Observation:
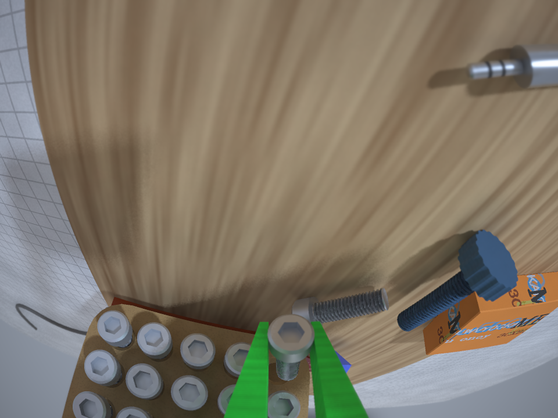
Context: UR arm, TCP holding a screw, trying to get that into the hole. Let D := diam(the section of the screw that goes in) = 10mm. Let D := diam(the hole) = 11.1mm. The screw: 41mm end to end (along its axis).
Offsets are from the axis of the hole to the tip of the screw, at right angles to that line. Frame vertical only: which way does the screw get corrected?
Toward the top

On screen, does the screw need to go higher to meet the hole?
Yes

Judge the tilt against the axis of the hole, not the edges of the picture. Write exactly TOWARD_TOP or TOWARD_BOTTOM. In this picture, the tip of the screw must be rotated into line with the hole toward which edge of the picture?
TOWARD_TOP
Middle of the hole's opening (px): [277, 371]
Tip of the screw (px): [287, 371]
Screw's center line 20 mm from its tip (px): [288, 355]
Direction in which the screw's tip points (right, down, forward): [-0.01, 0.77, 0.64]
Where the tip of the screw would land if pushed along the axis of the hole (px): [277, 377]
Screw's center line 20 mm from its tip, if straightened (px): [301, 362]
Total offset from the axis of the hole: 3.2 mm
